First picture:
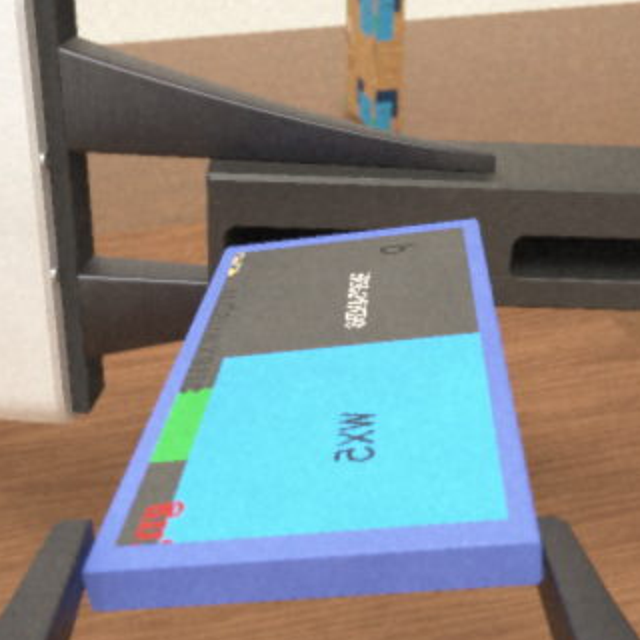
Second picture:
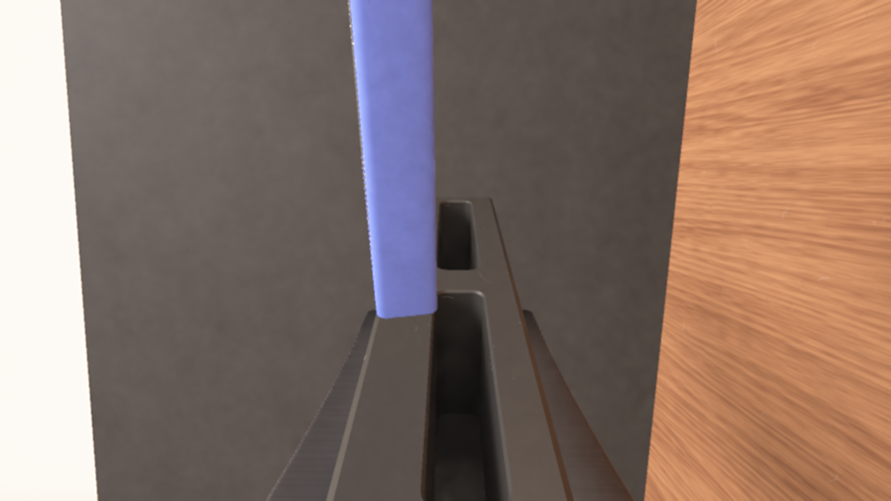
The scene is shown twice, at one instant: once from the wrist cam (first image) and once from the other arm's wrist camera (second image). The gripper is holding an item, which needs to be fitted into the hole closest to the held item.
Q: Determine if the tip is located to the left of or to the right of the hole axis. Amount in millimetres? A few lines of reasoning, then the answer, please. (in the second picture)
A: Tip at (388, 216), hole at (461, 367)
Gap along the axis ≈ 32.3 mm
Pushed straight in, it lands at (396, 368)
Its miss has a component of 65.1 px left
Scale that way ≈ 4.94 px/mm
Offset = 65.1 / 4.94 = 13.2 mm
Answer: 13.2 mm left
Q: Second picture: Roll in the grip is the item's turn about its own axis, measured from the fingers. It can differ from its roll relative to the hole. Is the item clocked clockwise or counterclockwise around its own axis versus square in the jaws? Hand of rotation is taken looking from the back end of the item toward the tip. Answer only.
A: counterclockwise
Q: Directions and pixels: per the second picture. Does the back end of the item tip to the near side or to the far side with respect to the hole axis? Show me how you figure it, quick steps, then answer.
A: If it were straight, the item would be seen about 71° from end-on
It's seen about 66° from end-on
Its back end leans 71 - 66 = 5° to the near side, so its tip points to the far side
Answer: near side
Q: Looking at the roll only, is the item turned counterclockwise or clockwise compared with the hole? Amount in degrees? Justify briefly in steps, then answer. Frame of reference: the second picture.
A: Across its tip, its midline runs from (367, 218) to (409, 215)
Matched to the hole, that would run from (367, 216) to (409, 216)
So it's rolled about 11° counterclockwise
Answer: 11 degrees counterclockwise
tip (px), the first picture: (350, 247)
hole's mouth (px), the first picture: (345, 252)
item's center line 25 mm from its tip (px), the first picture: (345, 286)
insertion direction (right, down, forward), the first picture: [0.00, -0.49, 0.87]
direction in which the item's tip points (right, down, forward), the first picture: [0.09, -0.49, 0.87]
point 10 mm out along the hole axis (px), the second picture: (462, 324)
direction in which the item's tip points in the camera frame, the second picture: [0.01, 0.88, 0.47]
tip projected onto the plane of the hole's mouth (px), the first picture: (346, 206)
